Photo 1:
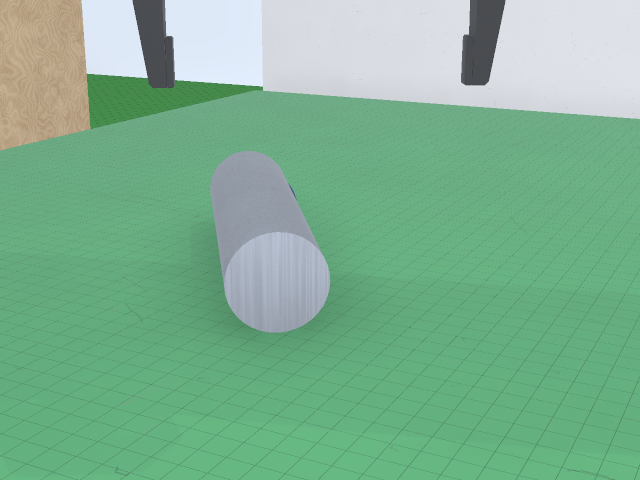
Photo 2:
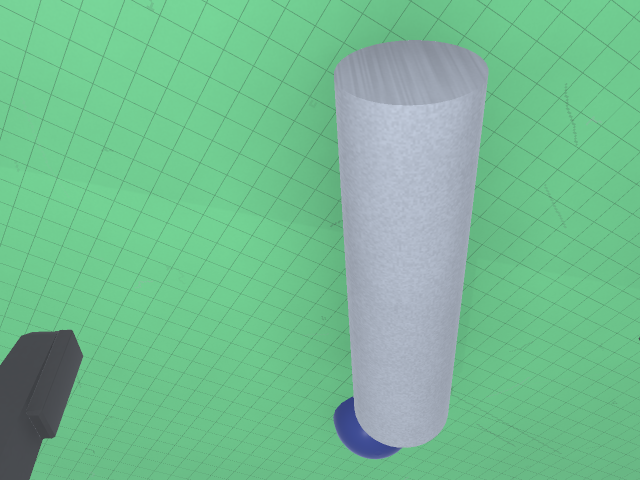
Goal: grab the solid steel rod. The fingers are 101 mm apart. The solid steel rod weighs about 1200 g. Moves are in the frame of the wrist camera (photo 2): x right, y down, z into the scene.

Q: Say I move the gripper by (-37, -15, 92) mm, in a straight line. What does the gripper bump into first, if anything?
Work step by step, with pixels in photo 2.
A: Path of the gripper's tip: (364, 332) to (232, 245)
Height above the table: 84 mm to 3 mm
After 63 mm, a finger hits the solid steel rod at (446, 270).
Answer: The solid steel rod

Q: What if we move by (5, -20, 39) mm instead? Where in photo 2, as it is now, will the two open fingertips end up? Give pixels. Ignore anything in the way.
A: (164, 231) and (575, 220)
